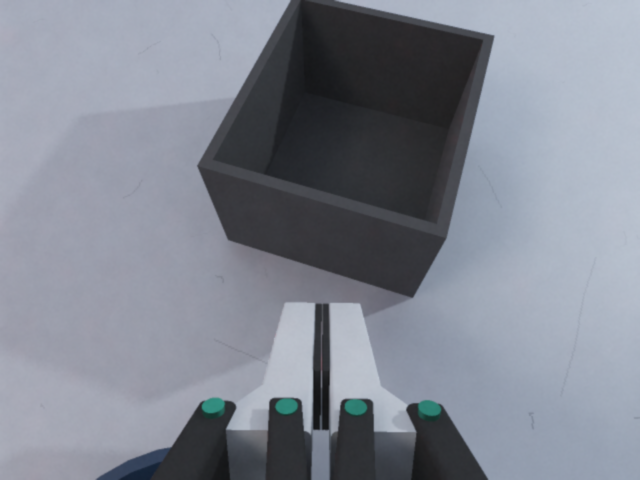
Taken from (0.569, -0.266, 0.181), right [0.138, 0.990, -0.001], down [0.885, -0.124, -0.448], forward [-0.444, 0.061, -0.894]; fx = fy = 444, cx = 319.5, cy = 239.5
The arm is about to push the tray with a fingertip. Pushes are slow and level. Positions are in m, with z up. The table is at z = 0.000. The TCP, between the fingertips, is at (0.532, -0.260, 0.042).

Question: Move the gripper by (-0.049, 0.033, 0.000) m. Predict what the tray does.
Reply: It slides, and turns counterclockwise by about 20° (seen from above).

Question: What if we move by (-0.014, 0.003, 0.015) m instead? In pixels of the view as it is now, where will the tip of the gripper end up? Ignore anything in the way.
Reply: (325, 271)

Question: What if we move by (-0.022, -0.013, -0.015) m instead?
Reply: (277, 286)

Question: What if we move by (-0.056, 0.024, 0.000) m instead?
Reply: (364, 175)

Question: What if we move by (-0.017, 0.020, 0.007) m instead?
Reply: (375, 263)

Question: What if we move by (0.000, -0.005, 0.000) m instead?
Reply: (307, 331)

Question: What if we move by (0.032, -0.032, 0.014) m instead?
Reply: (212, 457)
